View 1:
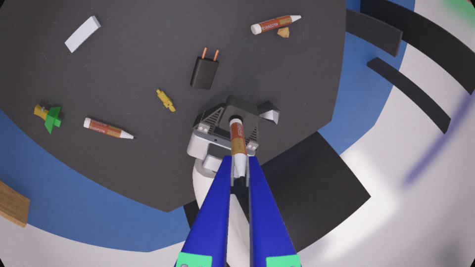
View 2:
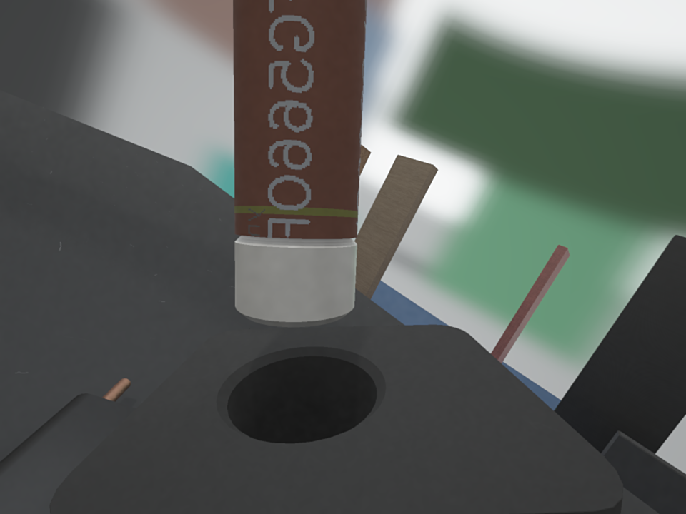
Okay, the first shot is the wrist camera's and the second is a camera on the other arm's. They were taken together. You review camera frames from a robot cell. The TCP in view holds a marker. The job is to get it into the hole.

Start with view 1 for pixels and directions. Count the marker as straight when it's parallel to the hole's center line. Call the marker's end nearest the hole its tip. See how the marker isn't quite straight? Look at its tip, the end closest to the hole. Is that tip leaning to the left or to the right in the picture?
Left

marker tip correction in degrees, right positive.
3

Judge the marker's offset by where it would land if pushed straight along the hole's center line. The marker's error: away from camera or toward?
Toward the camera.

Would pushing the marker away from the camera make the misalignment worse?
No

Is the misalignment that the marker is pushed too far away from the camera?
No
